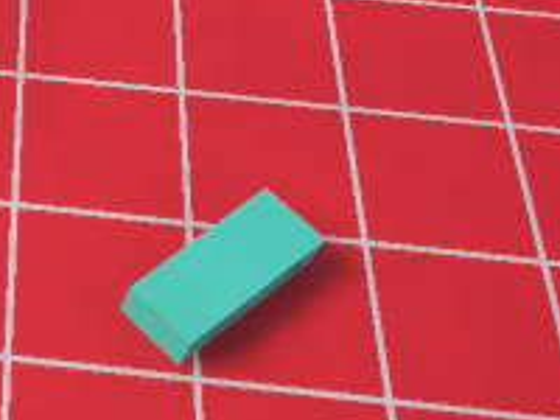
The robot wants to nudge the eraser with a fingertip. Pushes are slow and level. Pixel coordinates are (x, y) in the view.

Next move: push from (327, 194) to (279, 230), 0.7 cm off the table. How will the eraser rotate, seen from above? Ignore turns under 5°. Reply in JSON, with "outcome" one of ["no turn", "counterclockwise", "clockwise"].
{"outcome": "no turn"}
